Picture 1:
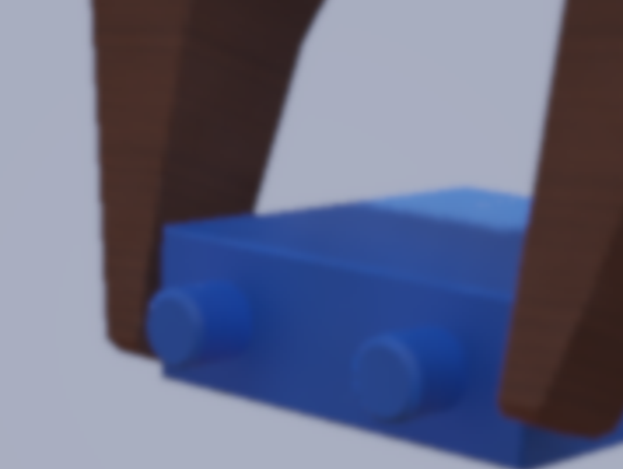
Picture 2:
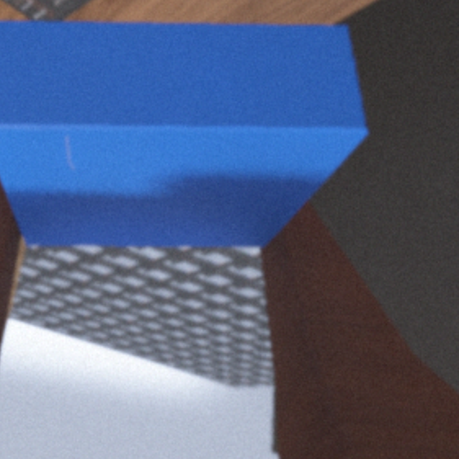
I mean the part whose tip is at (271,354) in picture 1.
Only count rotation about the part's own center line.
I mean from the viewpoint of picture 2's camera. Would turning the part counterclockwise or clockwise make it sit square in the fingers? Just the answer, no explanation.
Clockwise
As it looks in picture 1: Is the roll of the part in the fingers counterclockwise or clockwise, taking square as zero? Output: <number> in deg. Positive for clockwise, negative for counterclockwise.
4.1
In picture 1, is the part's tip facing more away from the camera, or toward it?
Toward
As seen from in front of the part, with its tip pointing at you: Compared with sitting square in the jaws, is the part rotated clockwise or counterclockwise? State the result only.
Clockwise
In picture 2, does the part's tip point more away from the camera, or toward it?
Away
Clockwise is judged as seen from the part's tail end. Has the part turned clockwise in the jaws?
No
